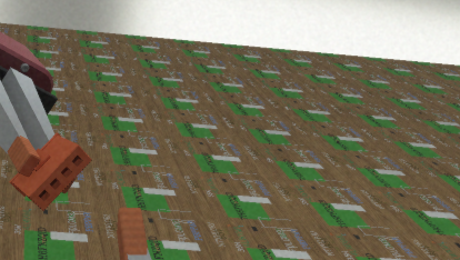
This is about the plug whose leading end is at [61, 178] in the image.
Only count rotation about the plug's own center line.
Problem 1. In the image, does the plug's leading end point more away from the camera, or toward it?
Toward
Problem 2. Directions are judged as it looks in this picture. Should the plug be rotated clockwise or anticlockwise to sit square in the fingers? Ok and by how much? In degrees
Anticlockwise, 19 degrees
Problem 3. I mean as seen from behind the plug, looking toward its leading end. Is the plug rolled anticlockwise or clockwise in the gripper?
Anticlockwise
